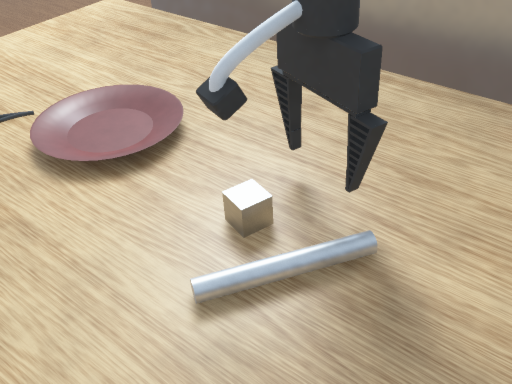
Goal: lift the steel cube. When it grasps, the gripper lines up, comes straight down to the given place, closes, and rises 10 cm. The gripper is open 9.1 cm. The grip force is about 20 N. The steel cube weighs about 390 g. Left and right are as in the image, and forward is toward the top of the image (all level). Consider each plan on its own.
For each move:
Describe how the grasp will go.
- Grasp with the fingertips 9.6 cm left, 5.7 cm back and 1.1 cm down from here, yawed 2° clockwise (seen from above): It's held firmly, and lifts cleanly.
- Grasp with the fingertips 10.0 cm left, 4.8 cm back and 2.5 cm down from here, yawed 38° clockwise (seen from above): It slips out as the fingers close.
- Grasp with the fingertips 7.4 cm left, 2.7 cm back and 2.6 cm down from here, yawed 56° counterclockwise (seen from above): It slips out as the fingers close.
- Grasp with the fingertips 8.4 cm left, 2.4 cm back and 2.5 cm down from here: It's held firmly, and lifts cleanly.
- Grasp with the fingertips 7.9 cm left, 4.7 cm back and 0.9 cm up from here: The fingers miss it, and close on air.
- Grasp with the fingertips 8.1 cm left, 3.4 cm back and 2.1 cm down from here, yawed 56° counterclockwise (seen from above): It slips out as the fingers close.
